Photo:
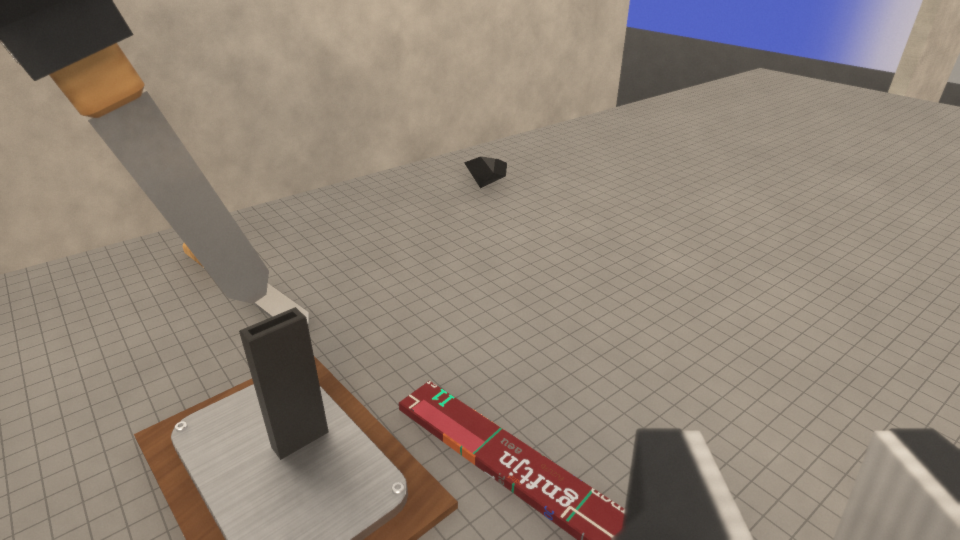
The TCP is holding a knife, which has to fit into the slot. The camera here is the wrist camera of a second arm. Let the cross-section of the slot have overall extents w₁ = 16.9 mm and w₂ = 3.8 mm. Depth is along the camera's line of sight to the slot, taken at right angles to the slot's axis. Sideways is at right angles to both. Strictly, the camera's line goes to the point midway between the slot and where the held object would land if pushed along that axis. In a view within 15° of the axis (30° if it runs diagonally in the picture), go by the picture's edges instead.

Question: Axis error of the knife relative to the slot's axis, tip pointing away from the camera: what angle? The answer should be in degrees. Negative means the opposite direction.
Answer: 7
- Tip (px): (259, 298)
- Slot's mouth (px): (273, 323)
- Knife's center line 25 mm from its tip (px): (220, 246)
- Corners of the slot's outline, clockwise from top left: (247, 330), (292, 311), (297, 315), (252, 335)
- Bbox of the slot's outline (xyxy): [247, 311, 297, 335]
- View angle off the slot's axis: 55°
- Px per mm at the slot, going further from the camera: 1.6
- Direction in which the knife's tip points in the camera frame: [0.21, 0.68, 0.70]
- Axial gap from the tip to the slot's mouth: 11.8 mm
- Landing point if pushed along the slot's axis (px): (265, 326)
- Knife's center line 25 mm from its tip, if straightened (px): (243, 233)
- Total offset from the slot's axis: 2.6 mm
